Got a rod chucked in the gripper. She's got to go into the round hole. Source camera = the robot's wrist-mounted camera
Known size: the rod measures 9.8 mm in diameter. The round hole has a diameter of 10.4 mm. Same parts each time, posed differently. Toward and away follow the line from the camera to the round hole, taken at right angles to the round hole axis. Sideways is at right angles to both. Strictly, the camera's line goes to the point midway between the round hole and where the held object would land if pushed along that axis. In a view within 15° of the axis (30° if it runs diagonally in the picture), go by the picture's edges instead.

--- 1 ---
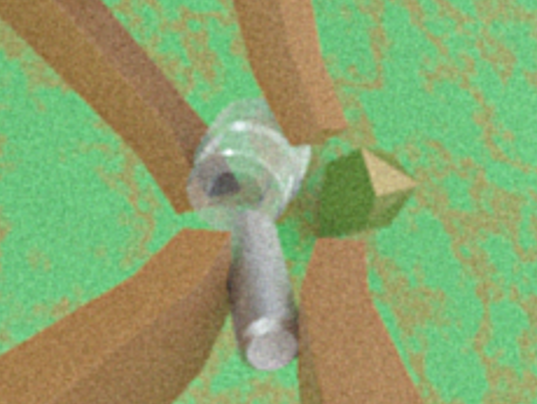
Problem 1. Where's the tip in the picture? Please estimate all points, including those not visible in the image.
(247, 230)

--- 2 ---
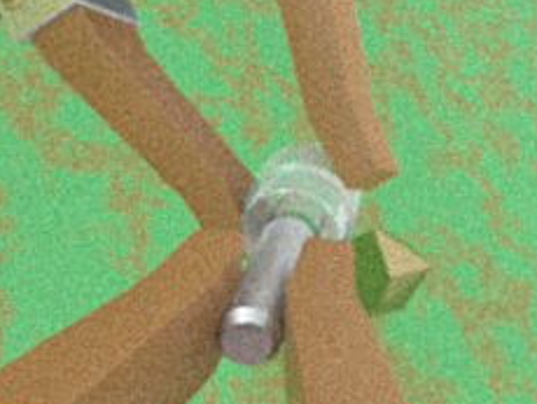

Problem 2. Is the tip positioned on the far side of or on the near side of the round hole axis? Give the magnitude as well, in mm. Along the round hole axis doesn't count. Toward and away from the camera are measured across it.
0.0 mm

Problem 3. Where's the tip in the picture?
(289, 238)
